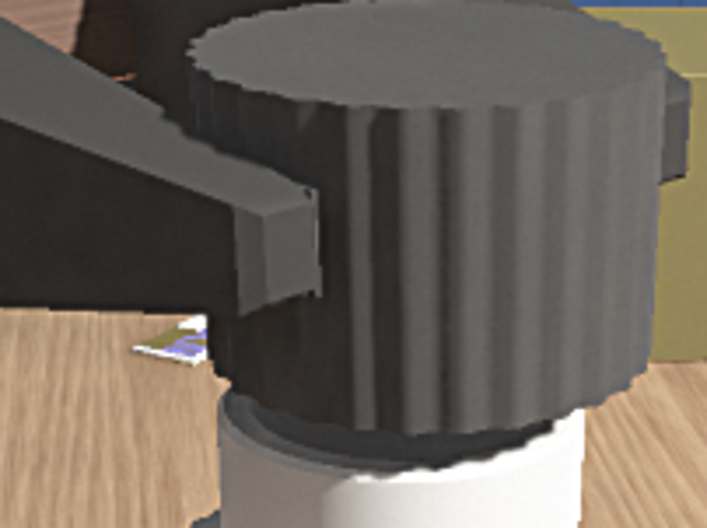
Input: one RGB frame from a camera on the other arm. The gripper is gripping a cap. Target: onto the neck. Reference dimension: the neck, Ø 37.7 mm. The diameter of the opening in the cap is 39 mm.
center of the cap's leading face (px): (430, 345)
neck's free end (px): (401, 401)
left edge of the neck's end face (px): (224, 398)
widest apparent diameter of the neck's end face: 352 px
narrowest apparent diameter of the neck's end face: 131 px
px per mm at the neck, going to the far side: 3.6
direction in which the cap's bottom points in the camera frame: [-0.02, 0.87, 0.49]
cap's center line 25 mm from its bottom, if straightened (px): (434, 96)
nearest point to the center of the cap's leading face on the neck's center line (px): (401, 346)
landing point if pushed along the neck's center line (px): (429, 400)
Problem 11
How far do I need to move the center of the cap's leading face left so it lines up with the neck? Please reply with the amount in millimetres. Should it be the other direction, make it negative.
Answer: 2.9
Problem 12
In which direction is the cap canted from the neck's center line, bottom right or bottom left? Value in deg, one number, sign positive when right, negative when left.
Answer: 1.3
